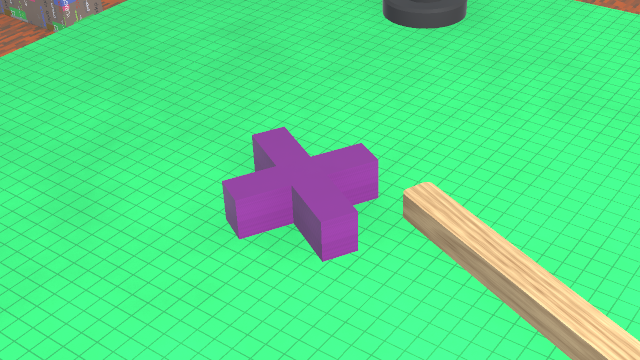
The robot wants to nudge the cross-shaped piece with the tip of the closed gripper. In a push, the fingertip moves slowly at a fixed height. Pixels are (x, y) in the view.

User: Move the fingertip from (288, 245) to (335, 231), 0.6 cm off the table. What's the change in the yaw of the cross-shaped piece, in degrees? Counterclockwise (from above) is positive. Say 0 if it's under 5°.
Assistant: 27
